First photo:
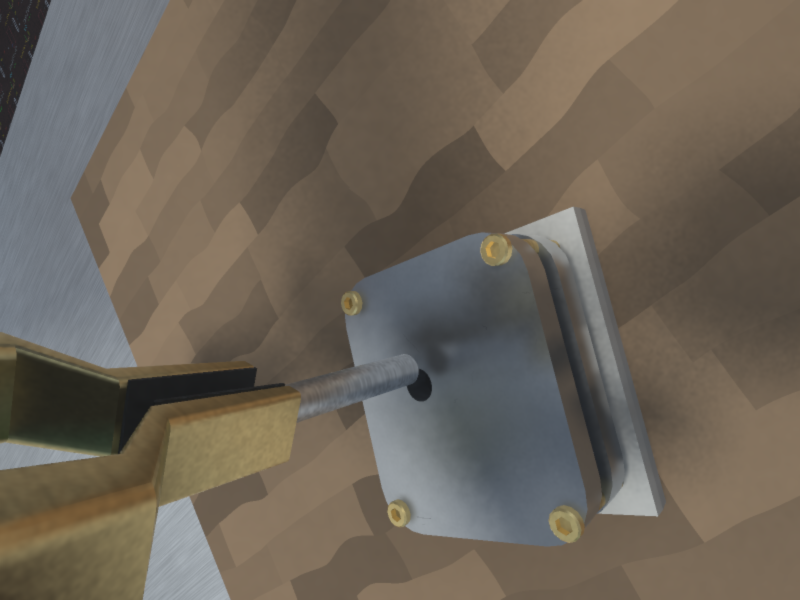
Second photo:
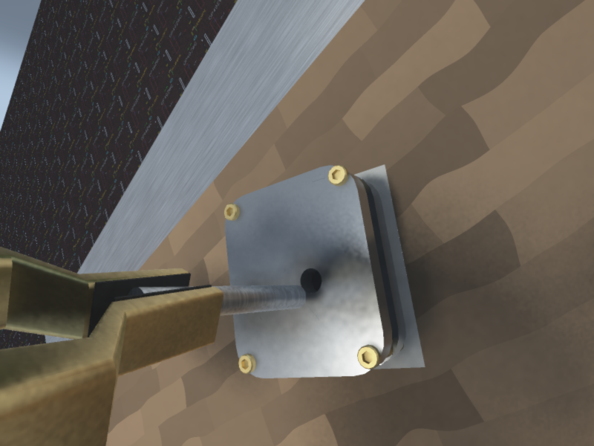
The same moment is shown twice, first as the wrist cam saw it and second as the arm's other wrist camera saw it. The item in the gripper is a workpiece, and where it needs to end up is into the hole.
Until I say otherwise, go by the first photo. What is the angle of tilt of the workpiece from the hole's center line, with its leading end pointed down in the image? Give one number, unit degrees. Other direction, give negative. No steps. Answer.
-1
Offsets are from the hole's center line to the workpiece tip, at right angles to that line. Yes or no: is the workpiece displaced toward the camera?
Yes
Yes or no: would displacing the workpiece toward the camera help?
No
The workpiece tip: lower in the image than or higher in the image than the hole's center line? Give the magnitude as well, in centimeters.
higher, 0.45 cm
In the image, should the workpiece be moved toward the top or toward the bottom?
Bottom
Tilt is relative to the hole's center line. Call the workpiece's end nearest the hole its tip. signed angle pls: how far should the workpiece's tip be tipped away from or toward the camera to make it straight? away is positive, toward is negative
-3°
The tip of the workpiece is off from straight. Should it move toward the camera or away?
toward
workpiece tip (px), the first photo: [406, 369]
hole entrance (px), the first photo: [418, 385]
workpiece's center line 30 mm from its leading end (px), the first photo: [311, 397]
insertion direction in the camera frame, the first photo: [0.67, -0.09, 0.74]
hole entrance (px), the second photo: [310, 280]
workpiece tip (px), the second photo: [296, 296]
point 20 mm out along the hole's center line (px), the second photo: [276, 281]
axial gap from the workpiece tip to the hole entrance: 0.60 cm
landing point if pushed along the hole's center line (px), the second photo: [306, 295]
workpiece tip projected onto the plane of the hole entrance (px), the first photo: [422, 365]
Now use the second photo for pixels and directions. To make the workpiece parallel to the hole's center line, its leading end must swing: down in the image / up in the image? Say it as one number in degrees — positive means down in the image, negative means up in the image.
-1
